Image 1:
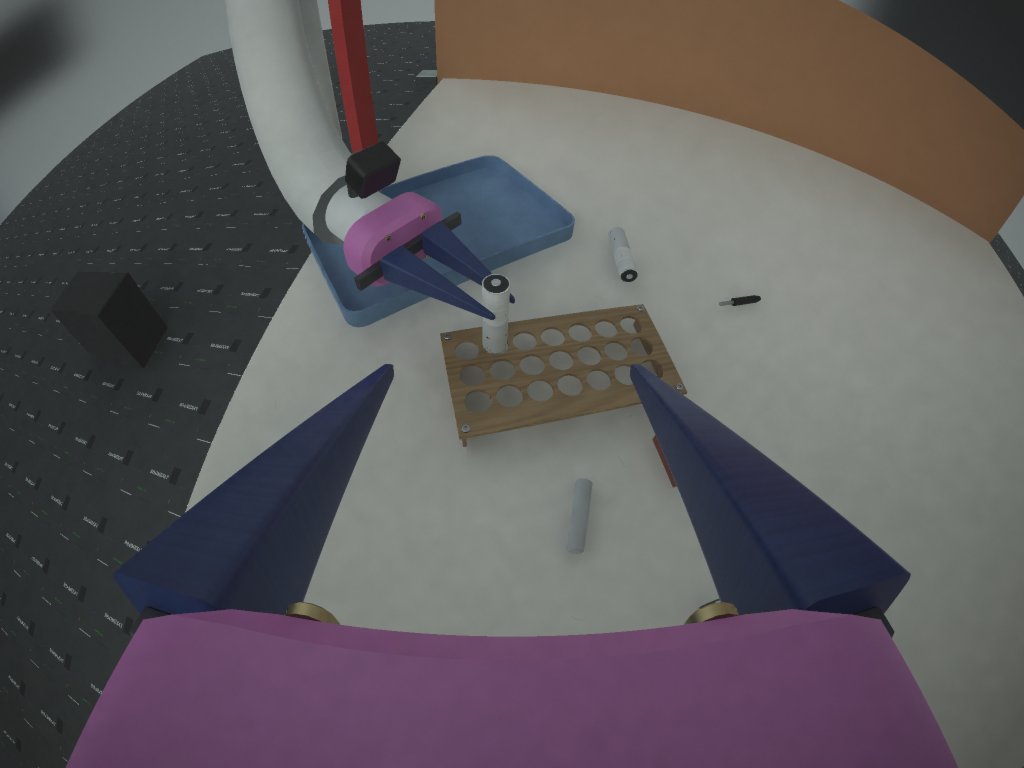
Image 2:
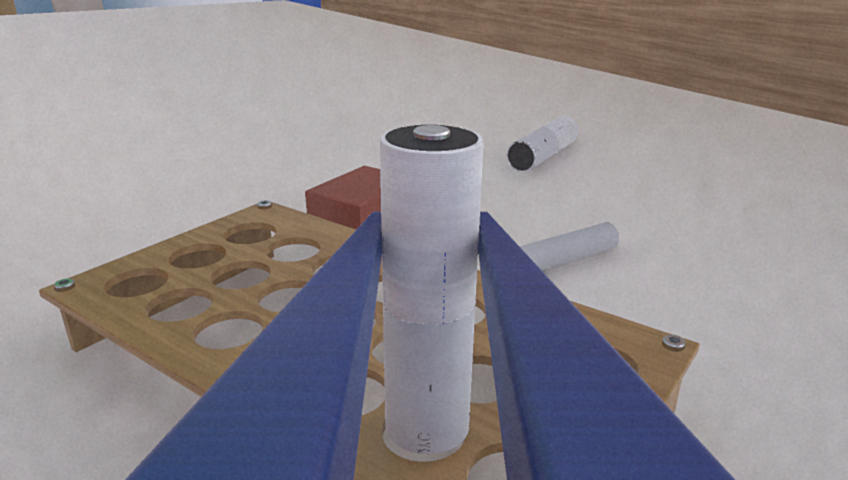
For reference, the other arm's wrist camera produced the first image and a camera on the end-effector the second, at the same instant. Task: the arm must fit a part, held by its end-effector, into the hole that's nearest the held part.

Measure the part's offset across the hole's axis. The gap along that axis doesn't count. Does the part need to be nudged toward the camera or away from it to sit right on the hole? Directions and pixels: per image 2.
Away from it
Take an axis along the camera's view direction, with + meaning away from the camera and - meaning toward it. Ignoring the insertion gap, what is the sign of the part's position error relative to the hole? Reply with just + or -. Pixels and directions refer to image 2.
-
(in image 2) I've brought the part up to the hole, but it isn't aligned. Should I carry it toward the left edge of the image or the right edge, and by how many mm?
The left edge, 0.7 mm
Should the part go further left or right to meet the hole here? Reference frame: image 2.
left
